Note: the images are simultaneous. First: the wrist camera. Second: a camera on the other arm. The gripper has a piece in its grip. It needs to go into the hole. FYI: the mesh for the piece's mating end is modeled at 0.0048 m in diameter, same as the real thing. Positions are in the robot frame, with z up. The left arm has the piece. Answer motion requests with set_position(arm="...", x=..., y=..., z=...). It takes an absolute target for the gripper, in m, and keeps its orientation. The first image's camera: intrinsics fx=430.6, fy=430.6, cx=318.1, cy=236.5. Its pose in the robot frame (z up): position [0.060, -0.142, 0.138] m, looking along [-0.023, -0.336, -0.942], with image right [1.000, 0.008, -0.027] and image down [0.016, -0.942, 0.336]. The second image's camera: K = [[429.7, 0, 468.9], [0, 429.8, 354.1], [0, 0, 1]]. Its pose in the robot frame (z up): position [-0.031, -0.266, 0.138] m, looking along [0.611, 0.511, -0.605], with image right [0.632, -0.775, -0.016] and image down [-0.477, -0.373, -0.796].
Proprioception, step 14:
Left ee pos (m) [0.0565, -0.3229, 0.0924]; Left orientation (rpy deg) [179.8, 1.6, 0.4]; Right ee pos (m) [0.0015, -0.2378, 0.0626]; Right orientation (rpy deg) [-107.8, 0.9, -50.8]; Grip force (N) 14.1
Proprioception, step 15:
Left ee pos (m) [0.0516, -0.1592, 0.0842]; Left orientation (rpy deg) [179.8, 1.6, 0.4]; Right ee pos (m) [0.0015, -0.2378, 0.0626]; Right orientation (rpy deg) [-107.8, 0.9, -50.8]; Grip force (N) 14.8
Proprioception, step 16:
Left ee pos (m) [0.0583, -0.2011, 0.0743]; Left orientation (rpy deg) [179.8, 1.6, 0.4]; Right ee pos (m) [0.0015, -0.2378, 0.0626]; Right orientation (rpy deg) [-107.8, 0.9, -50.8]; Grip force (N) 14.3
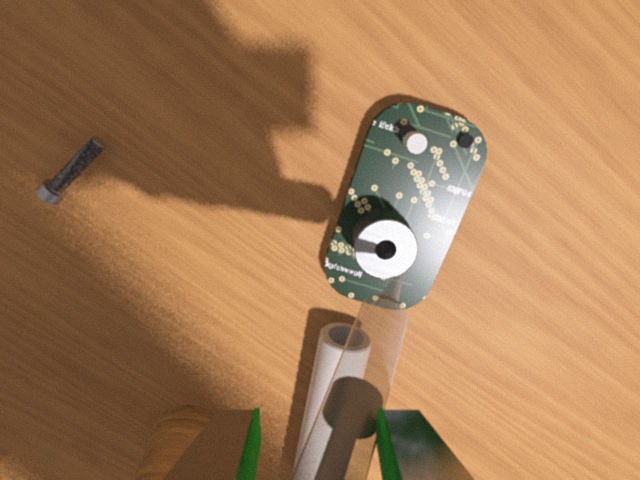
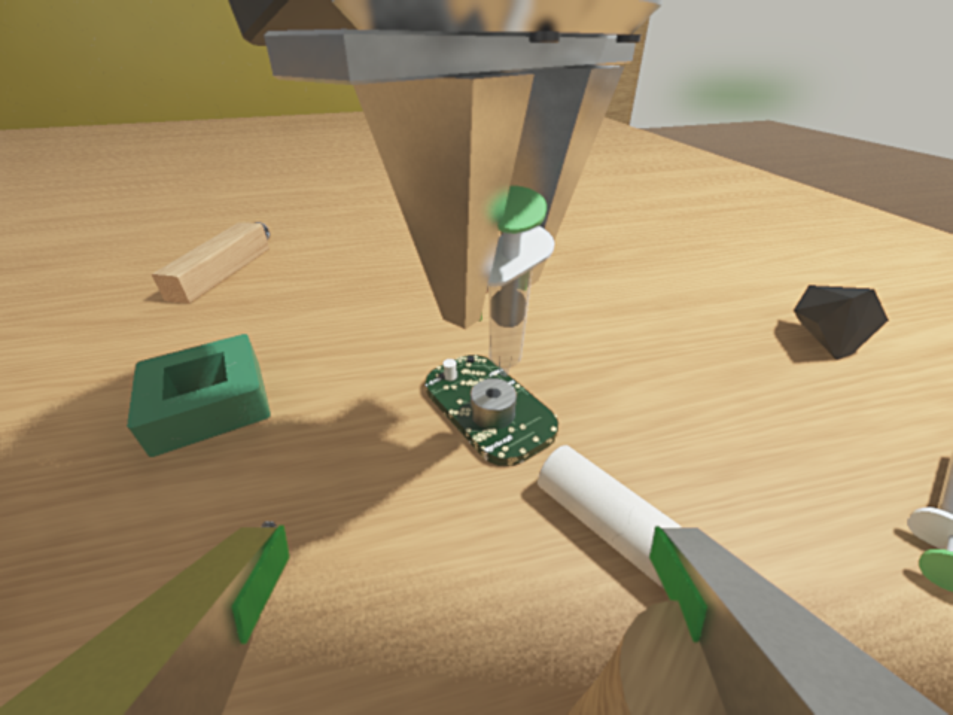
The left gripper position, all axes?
[0.0583, -0.2011, 0.0743]
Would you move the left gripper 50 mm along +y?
set_position(arm="left", x=0.0583, y=-0.1511, z=0.0743)
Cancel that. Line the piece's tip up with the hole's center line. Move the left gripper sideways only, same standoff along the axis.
set_position(arm="left", x=0.0570, y=-0.1970, z=0.0743)
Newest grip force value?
14.3 N
